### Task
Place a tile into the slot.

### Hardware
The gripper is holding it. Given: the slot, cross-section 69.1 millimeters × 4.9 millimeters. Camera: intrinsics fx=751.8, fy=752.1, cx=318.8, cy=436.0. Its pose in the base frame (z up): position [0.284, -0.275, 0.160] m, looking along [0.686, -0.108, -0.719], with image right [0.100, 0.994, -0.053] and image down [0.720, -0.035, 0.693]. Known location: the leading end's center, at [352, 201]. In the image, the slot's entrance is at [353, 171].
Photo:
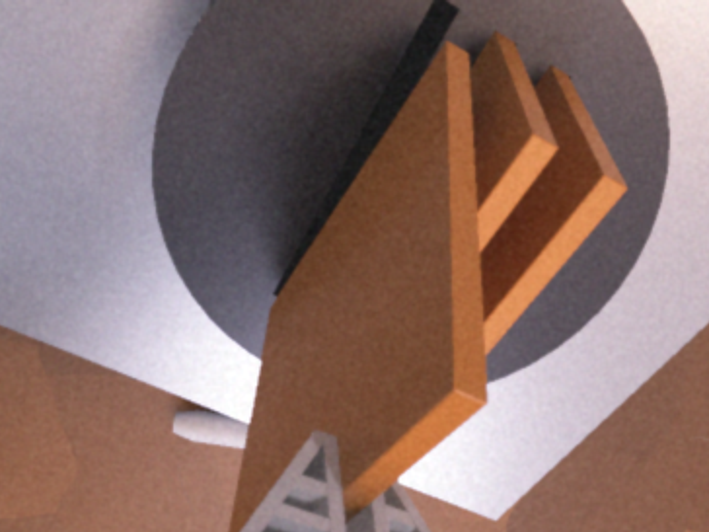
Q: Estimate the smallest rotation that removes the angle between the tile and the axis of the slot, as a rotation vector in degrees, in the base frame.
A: [-3, -9, 0]
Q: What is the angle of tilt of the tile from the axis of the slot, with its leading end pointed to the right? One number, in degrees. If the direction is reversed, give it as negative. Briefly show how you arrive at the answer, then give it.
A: Leading end at [352, 201]
50 mm back along its center line: [332, 398]
If it were straight, that would be at [345, 361]
The difference has a component of 11.9 px to the left
At about 6.64 px/mm, that's 11.9 / 6.64 = 1.8 mm
Its tail end leans asin(1.8 / 50) = 2° that way, so its leading end points to the right
Answer: 2
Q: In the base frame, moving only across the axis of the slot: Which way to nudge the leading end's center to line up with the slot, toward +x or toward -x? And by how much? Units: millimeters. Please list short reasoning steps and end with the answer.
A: Move to the right ≈ -0.2 mm, along [0.11, 0.99, 0.00]
Move further from the camera ≈ -1.5 mm, along [0.99, -0.11, 0.00]
x: -0.2 × 0.11 + -1.5 × 0.99 = -1.5 mm
Answer: 1.5 mm -x
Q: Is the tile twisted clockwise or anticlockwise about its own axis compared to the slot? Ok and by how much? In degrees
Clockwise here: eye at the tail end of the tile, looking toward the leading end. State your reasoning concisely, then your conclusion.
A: Across its leading end, its midline runs from [343, 196] to [362, 206]
Matched to the slot, that would run from [343, 196] to [362, 205]
So it's rolled about 1° clockwise
Answer: 1 degree clockwise
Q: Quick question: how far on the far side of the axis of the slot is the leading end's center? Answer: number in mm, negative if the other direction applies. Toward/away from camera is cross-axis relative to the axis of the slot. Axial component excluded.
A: 1.5
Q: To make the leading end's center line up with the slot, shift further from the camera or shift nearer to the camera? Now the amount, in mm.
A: 1.5 mm nearer
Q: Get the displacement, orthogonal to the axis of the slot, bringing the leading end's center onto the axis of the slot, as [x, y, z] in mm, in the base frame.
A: [-1.5, -0.1, 0.0]
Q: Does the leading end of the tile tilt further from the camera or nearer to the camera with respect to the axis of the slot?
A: nearer
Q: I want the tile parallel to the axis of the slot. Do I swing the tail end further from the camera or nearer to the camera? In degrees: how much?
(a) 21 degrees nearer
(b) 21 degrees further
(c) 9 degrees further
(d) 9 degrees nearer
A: d
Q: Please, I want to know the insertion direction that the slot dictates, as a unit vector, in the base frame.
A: [0.00, 0.00, -1.00]
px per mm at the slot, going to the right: 4.9
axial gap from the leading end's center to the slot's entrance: 9.7 mm
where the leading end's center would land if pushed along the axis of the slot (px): [353, 179]
